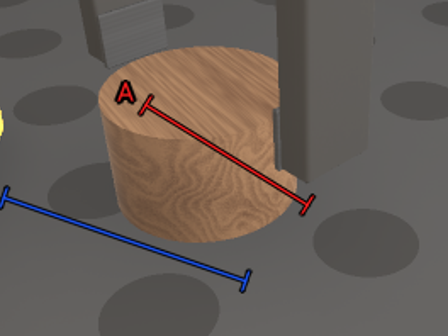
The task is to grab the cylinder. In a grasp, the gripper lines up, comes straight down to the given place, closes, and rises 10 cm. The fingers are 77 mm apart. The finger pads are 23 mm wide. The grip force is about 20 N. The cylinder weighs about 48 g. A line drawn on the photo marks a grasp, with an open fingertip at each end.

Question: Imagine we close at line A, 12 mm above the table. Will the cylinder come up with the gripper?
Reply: Yes
